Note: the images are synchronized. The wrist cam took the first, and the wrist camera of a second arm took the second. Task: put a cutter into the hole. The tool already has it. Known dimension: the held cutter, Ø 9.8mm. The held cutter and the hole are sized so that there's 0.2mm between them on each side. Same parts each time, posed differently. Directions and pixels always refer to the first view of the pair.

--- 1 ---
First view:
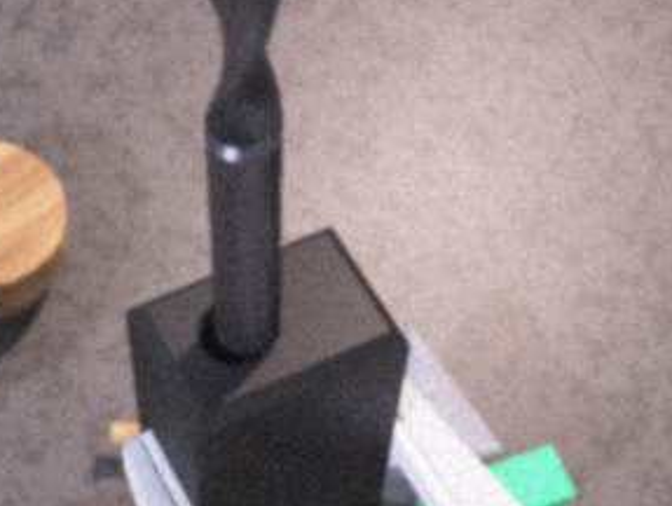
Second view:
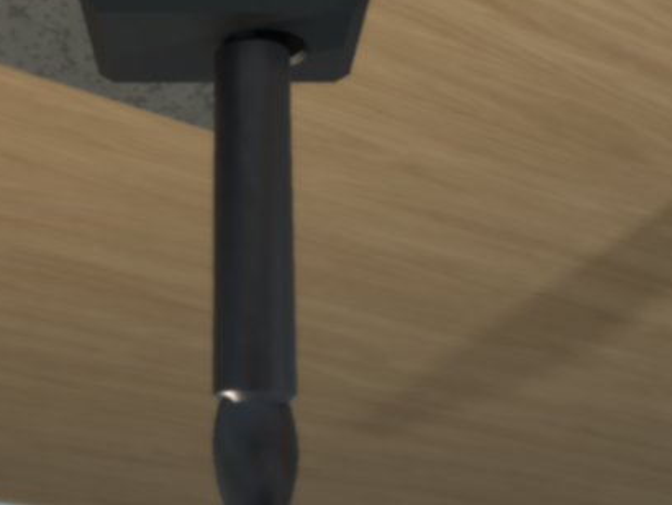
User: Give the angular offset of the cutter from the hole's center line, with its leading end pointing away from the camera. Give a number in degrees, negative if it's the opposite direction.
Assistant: -2.2

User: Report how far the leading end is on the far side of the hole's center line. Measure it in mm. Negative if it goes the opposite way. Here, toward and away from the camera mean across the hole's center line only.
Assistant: -0.1
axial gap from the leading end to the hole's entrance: 0.3 mm

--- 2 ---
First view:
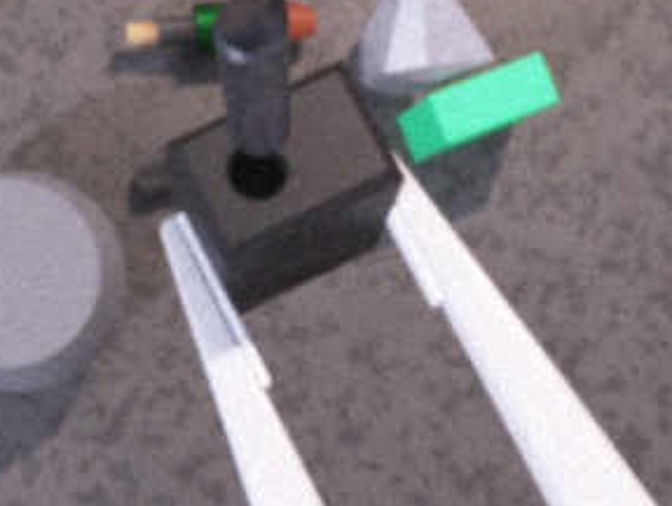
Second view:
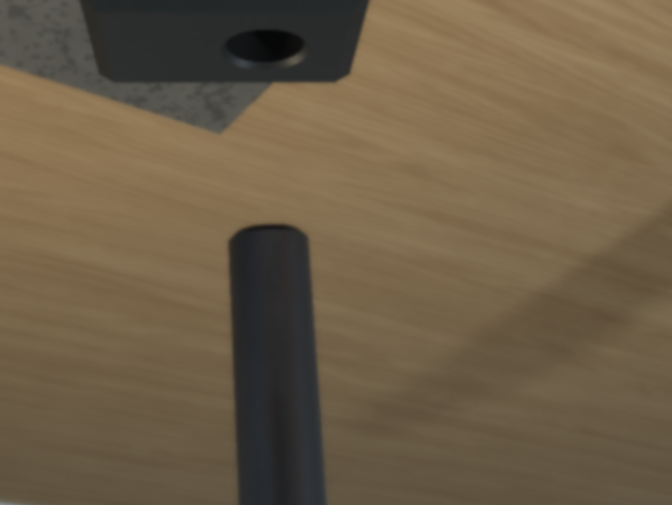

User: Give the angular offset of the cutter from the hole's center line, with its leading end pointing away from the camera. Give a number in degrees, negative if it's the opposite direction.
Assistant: 0.2

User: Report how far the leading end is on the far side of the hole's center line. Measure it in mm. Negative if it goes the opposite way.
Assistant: 0.0
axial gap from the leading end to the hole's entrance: 24.6 mm

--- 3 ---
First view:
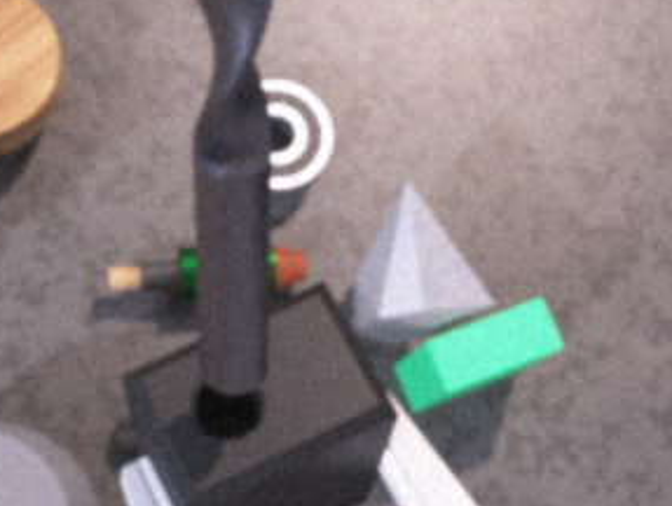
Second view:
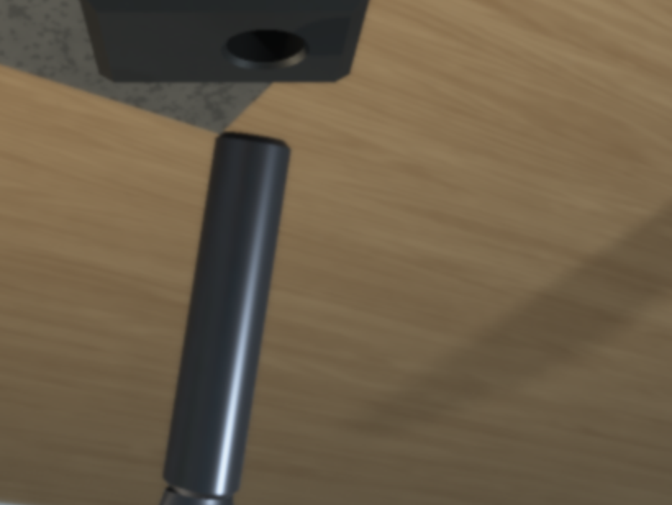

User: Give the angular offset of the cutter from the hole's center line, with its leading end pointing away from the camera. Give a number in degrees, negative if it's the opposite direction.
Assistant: -20.4

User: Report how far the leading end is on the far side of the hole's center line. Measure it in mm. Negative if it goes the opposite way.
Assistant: 1.5
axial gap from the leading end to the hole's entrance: 11.7 mm

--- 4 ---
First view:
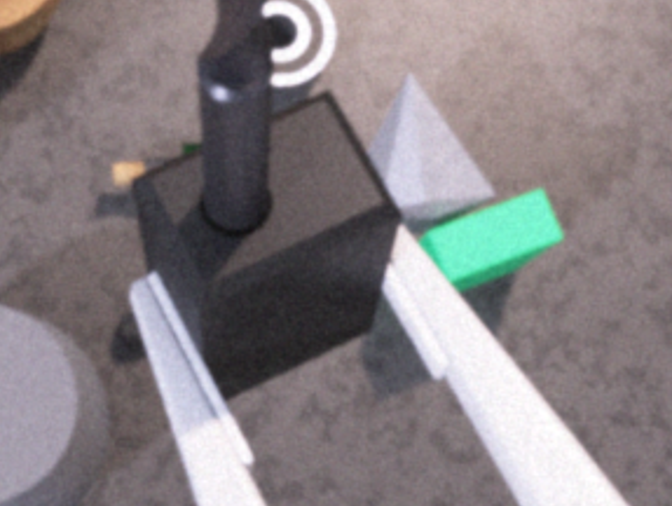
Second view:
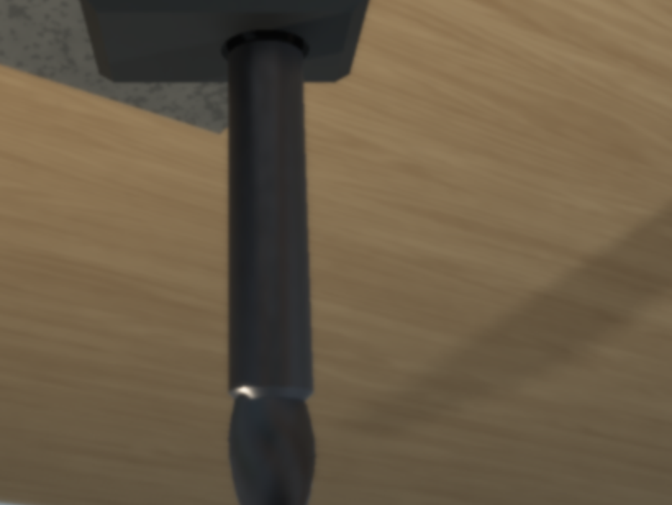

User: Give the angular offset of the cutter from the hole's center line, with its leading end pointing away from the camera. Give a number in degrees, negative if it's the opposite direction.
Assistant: 0.0

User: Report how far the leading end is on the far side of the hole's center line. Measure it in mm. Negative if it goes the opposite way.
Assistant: 0.0
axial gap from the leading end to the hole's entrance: 0.2 mm
